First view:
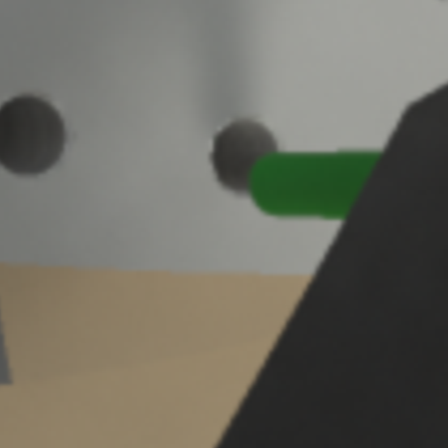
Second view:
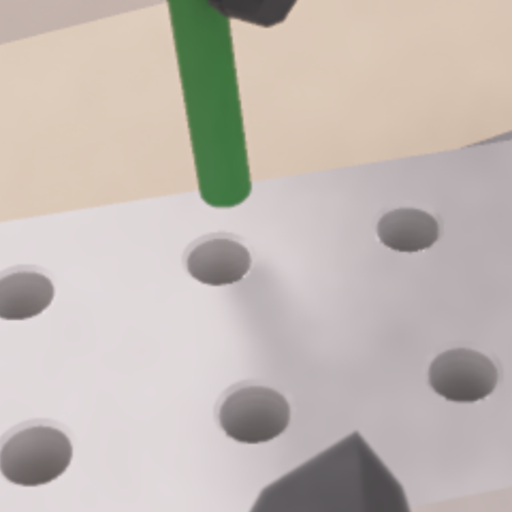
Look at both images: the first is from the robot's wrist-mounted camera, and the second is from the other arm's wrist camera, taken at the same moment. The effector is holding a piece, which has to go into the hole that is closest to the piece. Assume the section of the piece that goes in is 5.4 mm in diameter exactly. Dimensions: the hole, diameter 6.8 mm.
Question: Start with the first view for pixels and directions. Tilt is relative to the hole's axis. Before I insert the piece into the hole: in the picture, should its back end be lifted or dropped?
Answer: Dropped
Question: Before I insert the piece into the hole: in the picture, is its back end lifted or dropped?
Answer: Lifted
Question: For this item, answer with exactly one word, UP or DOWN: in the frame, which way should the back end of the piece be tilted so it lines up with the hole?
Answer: DOWN
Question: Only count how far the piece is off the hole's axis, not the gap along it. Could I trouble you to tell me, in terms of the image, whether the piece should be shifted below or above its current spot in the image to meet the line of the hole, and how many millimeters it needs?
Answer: Above, 2.2 mm
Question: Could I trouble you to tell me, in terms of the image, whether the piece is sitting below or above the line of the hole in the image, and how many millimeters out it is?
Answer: Below, 2.2 mm
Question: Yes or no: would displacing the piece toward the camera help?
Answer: No
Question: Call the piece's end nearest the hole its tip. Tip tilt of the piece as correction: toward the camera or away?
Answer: As correction, the tip should be tilted 3° away from the camera.
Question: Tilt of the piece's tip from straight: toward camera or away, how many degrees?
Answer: Toward, 3°
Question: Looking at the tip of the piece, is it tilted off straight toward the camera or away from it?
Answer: Toward
